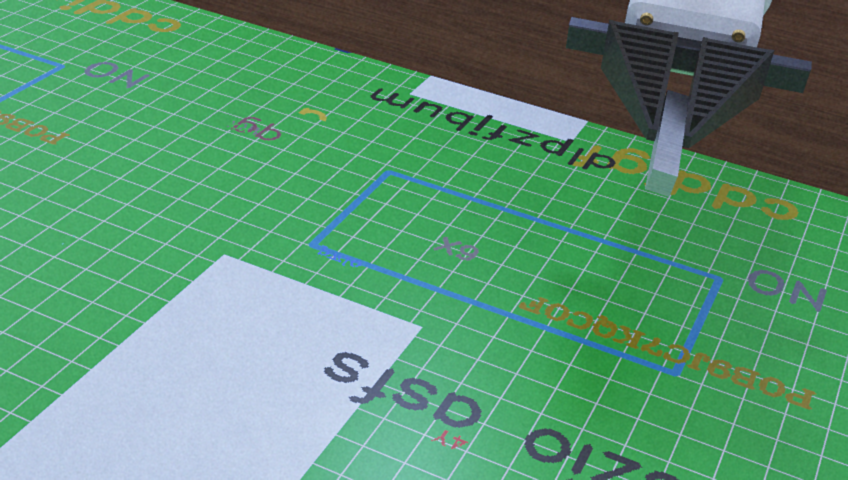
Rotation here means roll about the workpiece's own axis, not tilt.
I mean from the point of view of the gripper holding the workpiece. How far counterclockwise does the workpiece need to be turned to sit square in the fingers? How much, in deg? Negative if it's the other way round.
-7
